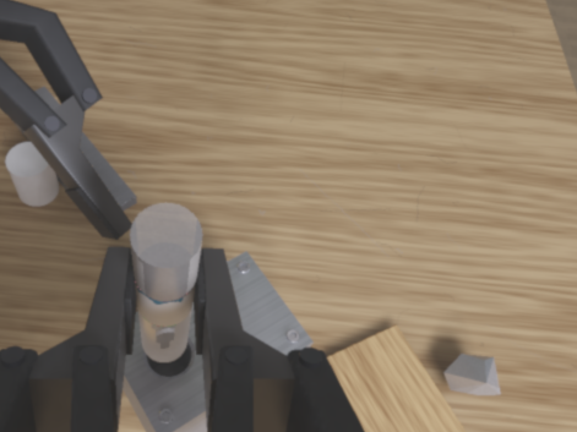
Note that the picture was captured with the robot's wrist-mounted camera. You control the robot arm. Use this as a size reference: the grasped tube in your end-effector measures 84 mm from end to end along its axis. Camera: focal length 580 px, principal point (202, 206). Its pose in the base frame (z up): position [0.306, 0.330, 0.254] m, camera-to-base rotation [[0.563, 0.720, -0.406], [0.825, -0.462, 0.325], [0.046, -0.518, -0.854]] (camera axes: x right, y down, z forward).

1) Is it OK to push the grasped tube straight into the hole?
No. Tilt the grasped tube's back end 3 deg away from the camera, pivoting on its bottom. Move the grasped tube 0.2 cm right and 0.1 cm towards the camera. Then guide it straight in.
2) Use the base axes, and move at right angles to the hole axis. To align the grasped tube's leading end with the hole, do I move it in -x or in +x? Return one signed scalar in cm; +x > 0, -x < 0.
+0.2
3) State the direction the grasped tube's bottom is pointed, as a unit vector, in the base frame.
[-0.05, 0.02, -1.00]
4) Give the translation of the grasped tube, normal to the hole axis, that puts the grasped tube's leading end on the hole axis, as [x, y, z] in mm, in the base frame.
[2.0, 0.6, 0.0]
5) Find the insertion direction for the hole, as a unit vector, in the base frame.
[0.00, 0.00, -1.00]
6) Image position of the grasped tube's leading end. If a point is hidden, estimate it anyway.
(164, 340)
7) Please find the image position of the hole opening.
(169, 353)
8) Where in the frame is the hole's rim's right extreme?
(191, 352)
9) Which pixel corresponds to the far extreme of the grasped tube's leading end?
(164, 320)
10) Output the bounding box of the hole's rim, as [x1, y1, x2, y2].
[146, 331, 191, 375]
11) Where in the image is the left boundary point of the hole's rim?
(146, 353)
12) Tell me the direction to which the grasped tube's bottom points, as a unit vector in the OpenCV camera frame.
[-0.06, 0.47, 0.88]
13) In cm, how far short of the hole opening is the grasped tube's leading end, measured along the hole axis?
1.0 cm
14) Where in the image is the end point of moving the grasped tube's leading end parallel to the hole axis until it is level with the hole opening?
(164, 349)
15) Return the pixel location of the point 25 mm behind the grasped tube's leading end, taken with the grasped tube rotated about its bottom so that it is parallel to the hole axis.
(163, 314)
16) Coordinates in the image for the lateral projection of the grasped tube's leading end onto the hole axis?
(169, 344)
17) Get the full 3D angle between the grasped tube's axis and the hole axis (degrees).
3
